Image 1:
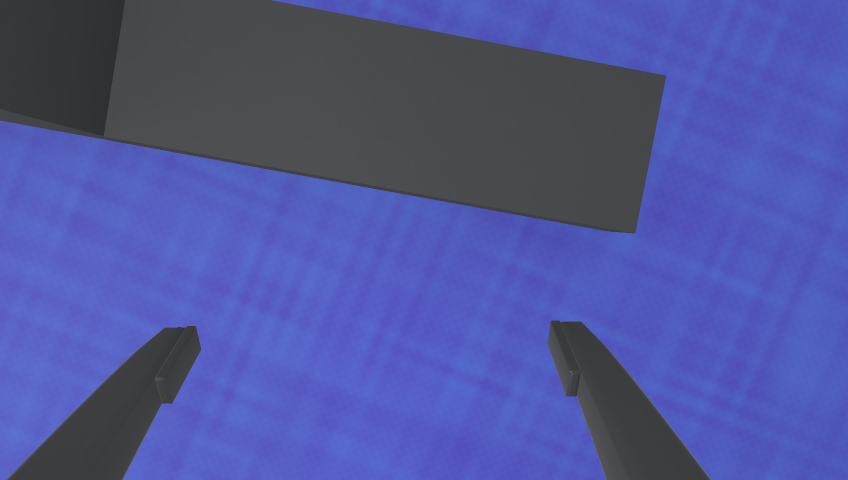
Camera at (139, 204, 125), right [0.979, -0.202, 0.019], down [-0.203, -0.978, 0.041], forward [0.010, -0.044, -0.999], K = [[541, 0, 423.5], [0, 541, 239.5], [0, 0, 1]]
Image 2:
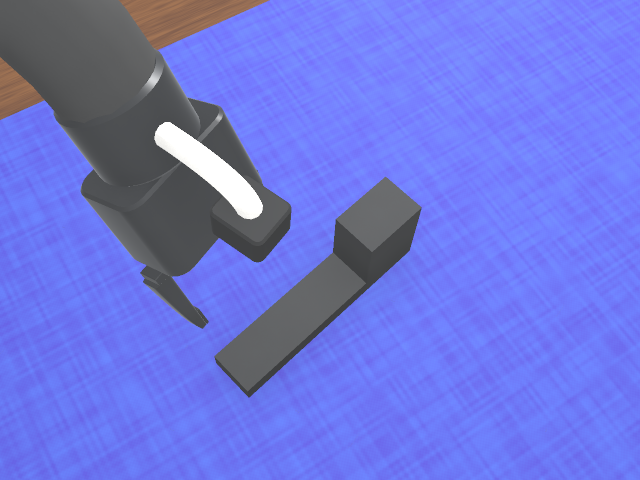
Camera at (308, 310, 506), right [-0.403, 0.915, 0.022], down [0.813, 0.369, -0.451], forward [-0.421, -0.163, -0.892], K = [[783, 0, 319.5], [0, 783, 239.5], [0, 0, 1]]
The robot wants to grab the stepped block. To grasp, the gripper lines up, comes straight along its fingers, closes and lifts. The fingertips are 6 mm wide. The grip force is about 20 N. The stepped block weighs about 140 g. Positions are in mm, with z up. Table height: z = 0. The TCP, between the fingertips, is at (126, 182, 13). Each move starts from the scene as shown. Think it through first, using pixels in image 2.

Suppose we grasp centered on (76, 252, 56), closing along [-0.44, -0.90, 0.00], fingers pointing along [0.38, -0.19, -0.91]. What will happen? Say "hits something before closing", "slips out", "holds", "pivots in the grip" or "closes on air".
Open fingertips: (329, 191) and (404, 268)
Their height above the table: 56 mm
Way in: clear.
The fingers overlap it by 10 mm from their tips.
Width at the pads: 32 mm
Once gripped, the pads press on it about 5° from head-on.
Weight: about 140 g
Center of mass: (345, 267)
The pads can hold that.
Answer: holds

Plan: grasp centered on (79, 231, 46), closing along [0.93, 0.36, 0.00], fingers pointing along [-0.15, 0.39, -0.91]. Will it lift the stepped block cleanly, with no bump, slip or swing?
Open fingertips: (332, 278) and (336, 180)
Their height above the table: 46 mm
Way in: clear.
The fingers overlap it by 6 mm from their tips.
They only catch its edge, so the first finger pushes it aside.
Answer: No
